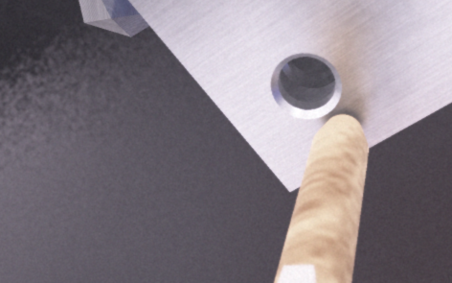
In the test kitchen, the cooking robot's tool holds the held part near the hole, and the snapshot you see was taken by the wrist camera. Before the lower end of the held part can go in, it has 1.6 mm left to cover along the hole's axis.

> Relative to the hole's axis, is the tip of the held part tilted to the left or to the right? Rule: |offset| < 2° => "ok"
Right
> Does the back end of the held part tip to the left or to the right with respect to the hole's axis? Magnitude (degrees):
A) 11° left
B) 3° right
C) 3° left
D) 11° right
C
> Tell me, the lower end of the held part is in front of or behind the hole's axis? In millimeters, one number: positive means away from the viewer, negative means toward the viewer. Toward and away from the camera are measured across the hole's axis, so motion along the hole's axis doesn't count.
9
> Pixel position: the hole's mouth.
(306, 86)
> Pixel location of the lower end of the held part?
(343, 131)
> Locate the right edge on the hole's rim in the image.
(335, 91)
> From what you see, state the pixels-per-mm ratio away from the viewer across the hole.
4.2
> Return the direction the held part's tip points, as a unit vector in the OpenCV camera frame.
[0.10, -0.57, 0.81]
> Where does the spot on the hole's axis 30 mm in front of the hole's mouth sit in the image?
(292, 158)
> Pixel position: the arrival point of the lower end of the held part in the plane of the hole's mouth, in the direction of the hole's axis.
(343, 128)
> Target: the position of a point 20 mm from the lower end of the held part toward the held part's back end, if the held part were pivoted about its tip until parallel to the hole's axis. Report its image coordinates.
(339, 180)
